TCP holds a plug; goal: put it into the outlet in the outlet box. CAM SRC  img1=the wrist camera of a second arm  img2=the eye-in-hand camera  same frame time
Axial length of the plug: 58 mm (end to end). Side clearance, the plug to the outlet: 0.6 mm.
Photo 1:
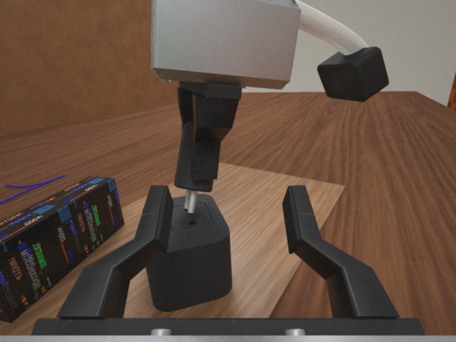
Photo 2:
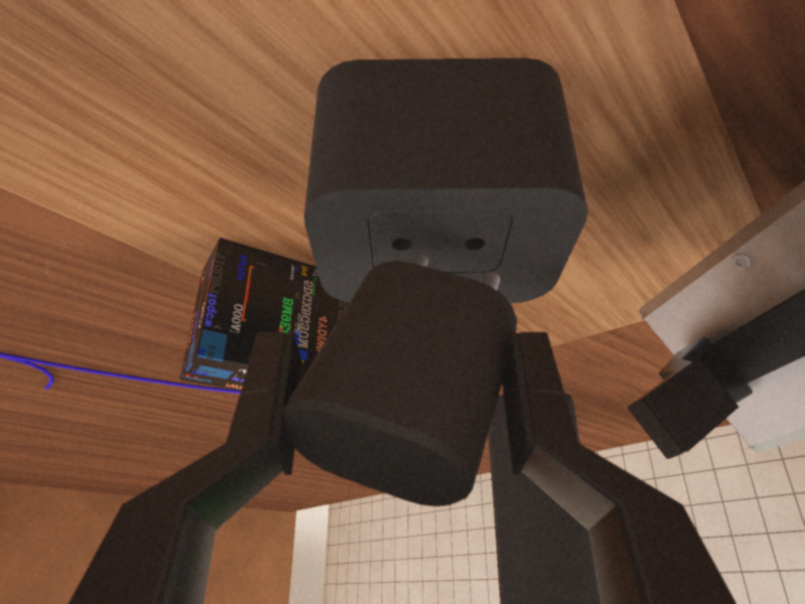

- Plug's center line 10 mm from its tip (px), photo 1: (190, 196)
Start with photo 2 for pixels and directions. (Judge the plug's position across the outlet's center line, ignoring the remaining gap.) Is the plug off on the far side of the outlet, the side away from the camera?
Yes
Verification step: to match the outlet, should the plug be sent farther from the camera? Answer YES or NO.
NO
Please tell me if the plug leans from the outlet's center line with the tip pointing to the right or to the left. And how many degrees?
17.6 deg right
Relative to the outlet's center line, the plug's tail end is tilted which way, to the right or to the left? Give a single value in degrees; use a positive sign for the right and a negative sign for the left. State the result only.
-17.6
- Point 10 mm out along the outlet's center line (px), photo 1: (188, 203)
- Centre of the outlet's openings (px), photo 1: (190, 215)
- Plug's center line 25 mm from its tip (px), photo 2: (426, 334)
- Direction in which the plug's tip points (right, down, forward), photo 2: [0.33, -0.65, 0.69]
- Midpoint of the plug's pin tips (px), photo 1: (188, 211)
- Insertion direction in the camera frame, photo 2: [0.00, -0.88, 0.48]
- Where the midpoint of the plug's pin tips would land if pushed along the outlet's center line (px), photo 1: (189, 219)
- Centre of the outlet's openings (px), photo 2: (438, 244)
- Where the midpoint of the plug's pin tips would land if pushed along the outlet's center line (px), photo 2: (454, 246)
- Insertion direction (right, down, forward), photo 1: [0.04, 0.93, 0.36]
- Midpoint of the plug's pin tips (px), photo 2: (455, 267)
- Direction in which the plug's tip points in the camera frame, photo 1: [-0.15, 0.99, -0.05]
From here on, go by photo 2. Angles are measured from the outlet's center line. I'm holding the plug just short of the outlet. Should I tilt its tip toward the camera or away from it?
Toward the camera.
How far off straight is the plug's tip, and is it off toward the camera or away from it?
20.0°, away from the camera
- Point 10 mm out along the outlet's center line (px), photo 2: (439, 277)
